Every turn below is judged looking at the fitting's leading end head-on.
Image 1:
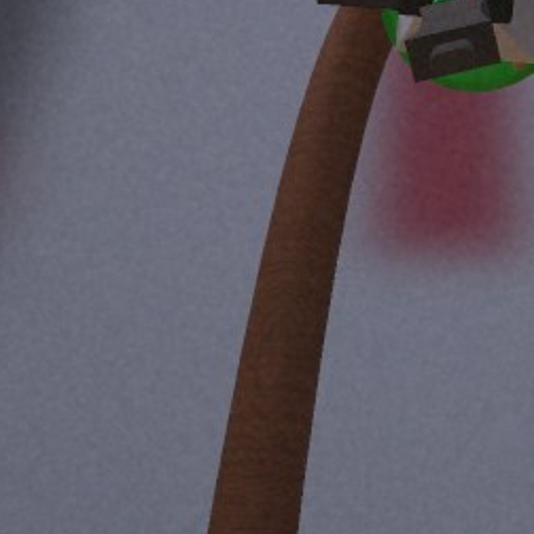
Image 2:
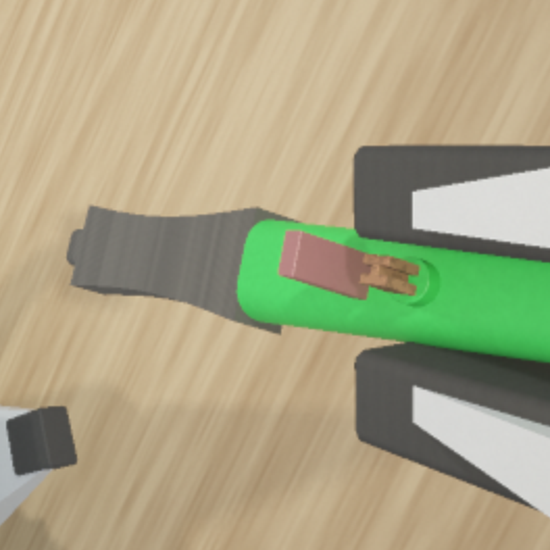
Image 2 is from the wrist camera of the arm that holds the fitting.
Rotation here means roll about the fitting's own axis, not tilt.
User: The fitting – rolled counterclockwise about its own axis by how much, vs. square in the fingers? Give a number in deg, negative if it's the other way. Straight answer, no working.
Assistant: 18
